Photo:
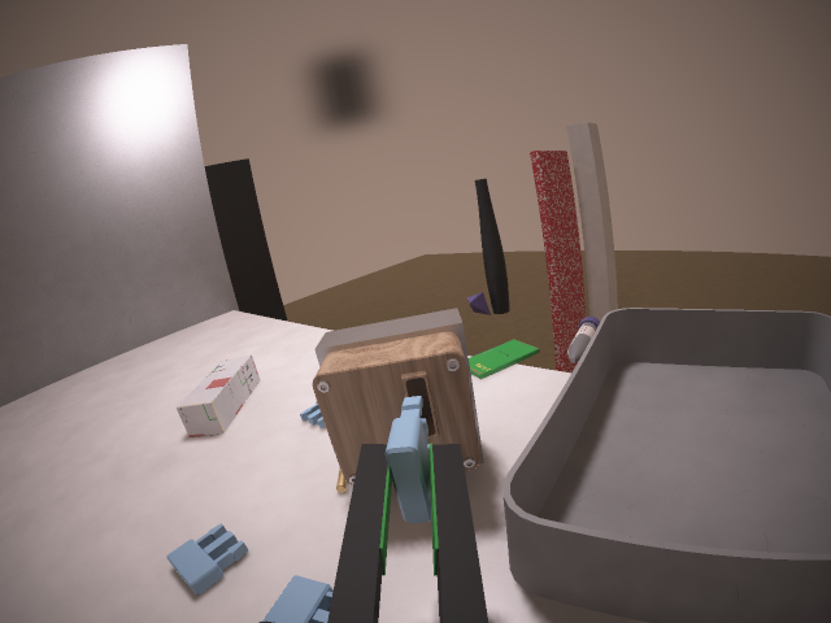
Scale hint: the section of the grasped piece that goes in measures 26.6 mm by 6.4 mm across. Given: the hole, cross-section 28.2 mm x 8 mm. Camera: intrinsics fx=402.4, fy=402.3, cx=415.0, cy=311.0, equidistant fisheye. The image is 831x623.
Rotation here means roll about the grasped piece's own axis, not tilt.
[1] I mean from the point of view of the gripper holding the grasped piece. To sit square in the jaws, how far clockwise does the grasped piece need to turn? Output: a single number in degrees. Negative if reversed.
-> 10
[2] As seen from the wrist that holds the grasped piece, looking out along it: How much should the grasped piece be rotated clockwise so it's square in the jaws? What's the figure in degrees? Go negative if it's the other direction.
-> 10
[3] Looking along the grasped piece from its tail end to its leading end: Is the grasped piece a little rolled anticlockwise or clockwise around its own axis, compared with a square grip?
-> anticlockwise
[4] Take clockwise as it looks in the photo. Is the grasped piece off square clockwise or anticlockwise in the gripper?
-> anticlockwise
